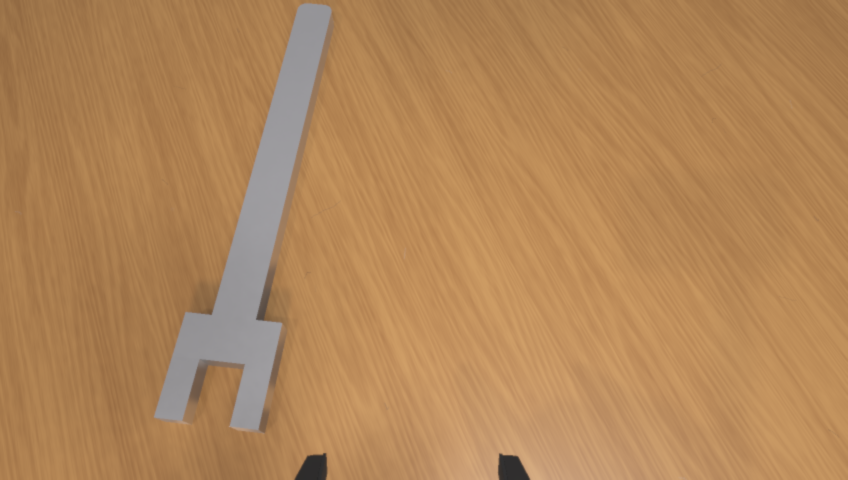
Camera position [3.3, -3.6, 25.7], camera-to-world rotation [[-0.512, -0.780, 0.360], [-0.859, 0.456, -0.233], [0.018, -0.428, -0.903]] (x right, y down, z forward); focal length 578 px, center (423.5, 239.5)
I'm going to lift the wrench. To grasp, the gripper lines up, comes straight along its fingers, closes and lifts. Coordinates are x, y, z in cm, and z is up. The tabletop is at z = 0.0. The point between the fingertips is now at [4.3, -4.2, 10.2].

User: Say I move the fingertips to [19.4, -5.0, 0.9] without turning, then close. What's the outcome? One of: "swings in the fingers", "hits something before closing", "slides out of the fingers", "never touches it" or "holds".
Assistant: holds

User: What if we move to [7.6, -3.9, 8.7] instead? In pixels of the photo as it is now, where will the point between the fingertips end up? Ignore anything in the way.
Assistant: [346, 367]

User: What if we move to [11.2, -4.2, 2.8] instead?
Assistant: [327, 322]

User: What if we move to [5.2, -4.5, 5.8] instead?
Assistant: [408, 442]

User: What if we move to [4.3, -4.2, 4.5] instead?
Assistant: [412, 476]
